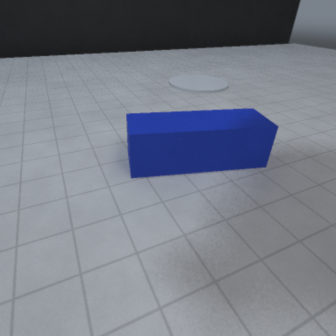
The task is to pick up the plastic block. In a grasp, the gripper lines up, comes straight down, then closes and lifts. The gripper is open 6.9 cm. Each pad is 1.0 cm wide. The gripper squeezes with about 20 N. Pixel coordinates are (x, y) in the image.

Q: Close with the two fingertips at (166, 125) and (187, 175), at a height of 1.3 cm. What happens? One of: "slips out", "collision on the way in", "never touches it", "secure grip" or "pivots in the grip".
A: secure grip
